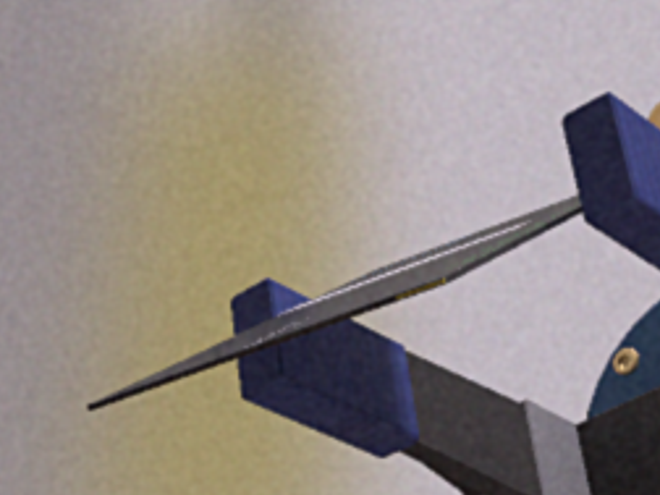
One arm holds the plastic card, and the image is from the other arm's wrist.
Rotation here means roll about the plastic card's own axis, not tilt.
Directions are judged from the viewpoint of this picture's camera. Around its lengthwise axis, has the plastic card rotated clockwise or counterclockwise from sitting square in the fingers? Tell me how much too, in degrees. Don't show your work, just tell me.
clockwise, 7°

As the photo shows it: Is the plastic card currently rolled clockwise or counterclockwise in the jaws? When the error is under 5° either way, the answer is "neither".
clockwise
